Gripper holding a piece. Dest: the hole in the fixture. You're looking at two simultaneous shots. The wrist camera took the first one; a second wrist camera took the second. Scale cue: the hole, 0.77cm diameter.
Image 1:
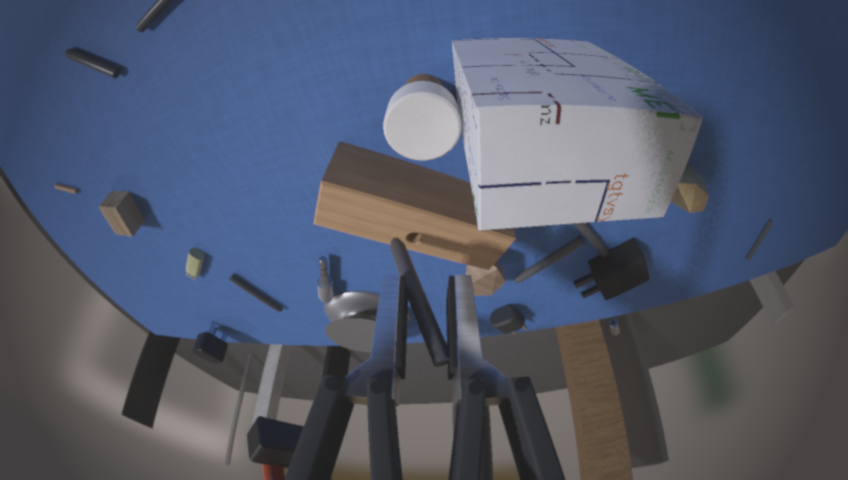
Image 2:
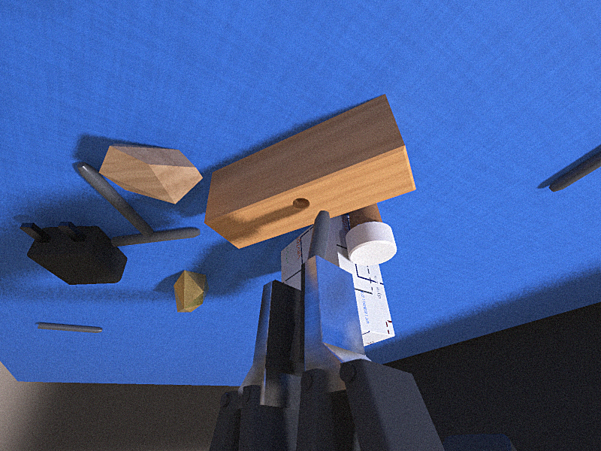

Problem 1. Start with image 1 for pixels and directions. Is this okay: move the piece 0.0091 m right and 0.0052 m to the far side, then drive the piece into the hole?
Not yet. Tilt the piece's back end 19.7° left, pivoting on its leading end. Then make that move, and slide it straight in.
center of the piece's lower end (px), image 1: [395, 240]
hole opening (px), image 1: [414, 238]
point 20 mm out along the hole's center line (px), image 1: [412, 270]
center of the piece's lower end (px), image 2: [324, 212]
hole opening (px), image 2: [300, 204]
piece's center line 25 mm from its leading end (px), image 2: [315, 265]
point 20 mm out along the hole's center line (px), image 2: [303, 239]
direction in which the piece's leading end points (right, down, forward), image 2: [0.18, -0.92, 0.34]
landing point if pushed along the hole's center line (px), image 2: [322, 200]
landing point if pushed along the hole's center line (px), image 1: [396, 229]
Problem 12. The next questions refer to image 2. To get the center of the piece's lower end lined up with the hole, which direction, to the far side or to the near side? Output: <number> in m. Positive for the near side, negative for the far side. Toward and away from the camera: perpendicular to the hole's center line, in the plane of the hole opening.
-0.0013
